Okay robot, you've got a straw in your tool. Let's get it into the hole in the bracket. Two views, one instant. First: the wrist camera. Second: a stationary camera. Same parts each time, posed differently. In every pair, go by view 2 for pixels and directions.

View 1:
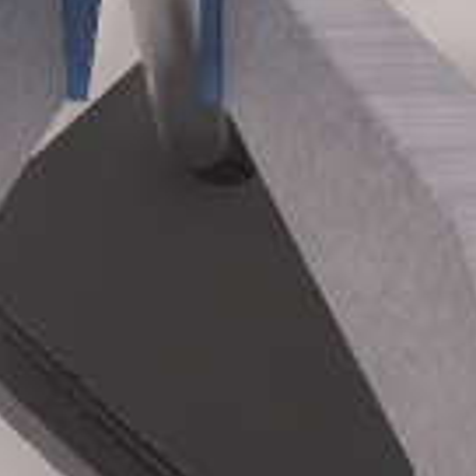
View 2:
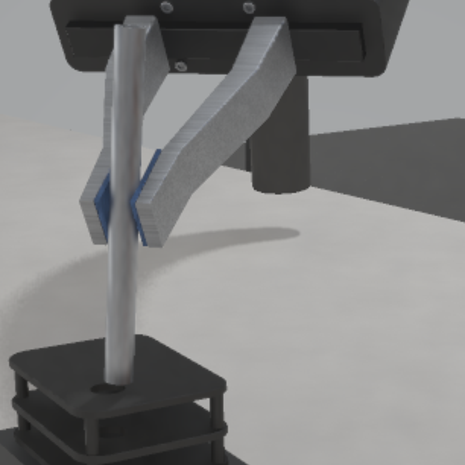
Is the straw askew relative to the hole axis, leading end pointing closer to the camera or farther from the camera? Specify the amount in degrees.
2 degrees farther
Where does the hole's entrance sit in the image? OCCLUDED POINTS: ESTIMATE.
[107, 388]
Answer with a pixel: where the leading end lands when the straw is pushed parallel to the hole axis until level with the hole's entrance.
[119, 389]
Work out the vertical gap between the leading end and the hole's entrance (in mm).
3.6

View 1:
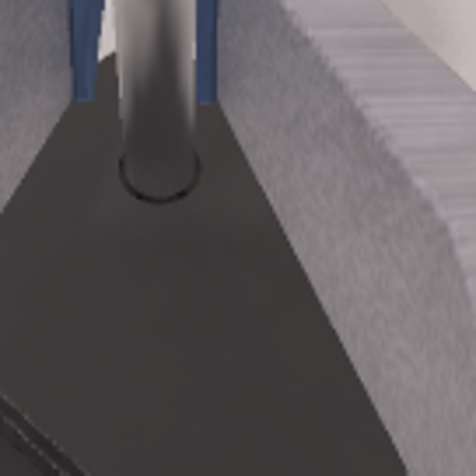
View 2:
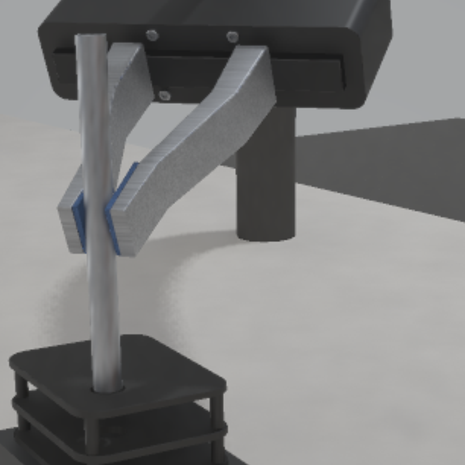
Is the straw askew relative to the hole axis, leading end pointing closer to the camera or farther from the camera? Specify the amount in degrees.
0 degrees
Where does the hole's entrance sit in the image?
[107, 388]
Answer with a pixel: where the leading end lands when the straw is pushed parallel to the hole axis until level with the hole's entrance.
[107, 388]
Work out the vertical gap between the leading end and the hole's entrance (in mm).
0.2

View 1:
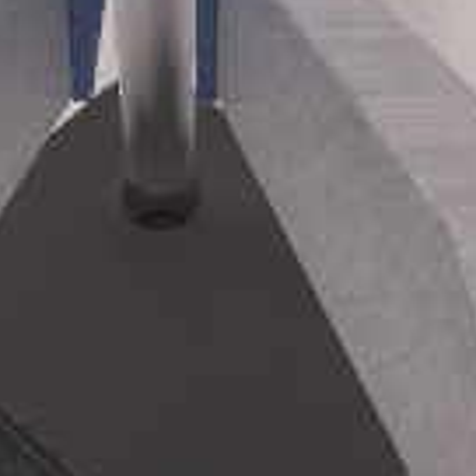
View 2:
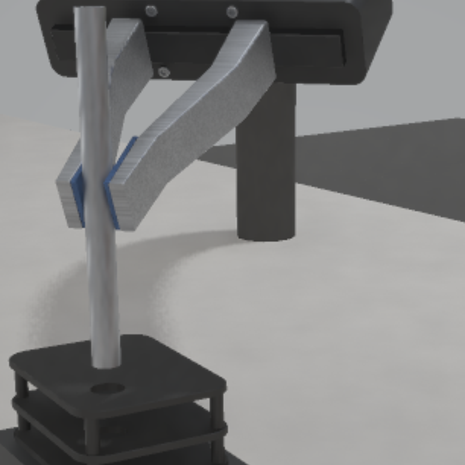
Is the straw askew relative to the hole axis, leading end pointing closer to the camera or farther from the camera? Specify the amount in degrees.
0 degrees
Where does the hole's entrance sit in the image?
[107, 388]
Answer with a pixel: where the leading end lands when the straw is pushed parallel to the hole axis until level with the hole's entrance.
[107, 388]
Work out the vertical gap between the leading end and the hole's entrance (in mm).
9.1

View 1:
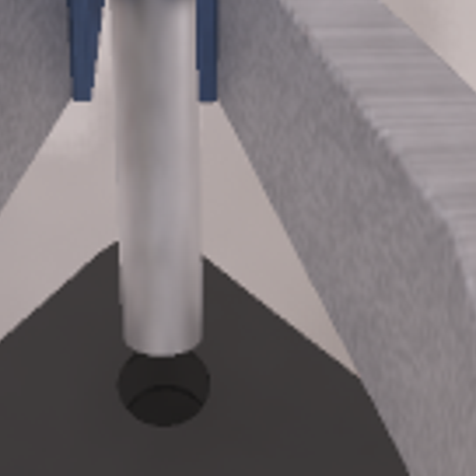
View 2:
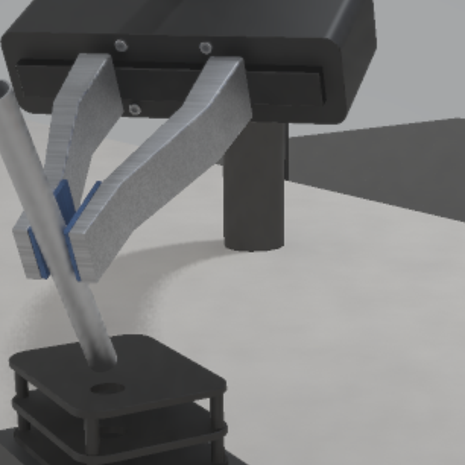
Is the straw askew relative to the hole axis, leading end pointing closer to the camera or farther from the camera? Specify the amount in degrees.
32 degrees farther
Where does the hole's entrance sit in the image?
[107, 388]
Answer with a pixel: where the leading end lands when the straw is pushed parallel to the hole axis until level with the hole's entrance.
[104, 391]
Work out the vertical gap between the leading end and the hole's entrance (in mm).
11.2

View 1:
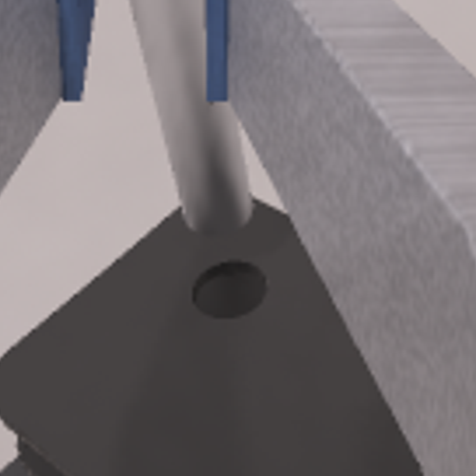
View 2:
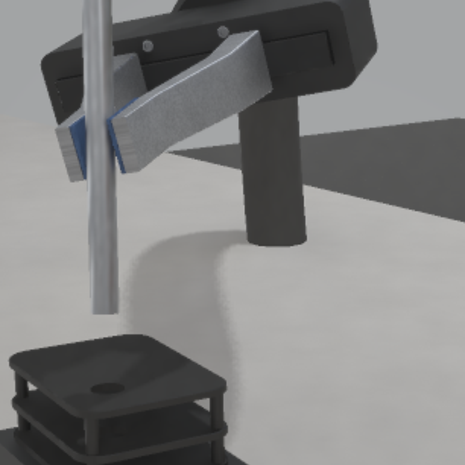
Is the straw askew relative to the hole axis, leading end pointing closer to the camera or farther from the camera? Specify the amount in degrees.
8 degrees closer
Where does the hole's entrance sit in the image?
[107, 388]
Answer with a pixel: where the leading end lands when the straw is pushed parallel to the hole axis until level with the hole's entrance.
[108, 382]
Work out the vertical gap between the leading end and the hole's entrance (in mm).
26.1

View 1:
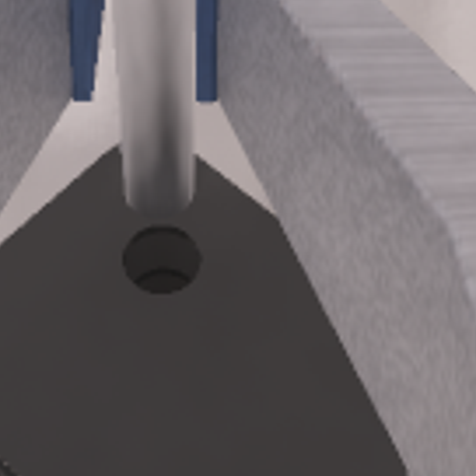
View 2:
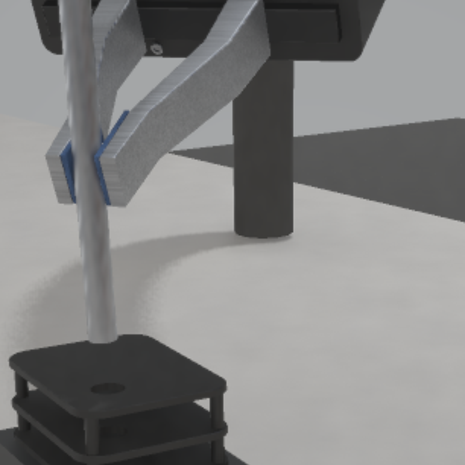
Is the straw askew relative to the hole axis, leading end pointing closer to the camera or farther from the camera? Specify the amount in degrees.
4 degrees farther
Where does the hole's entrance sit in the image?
[107, 388]
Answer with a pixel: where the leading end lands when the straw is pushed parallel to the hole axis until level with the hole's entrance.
[105, 390]
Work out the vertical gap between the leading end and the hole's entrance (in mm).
19.3
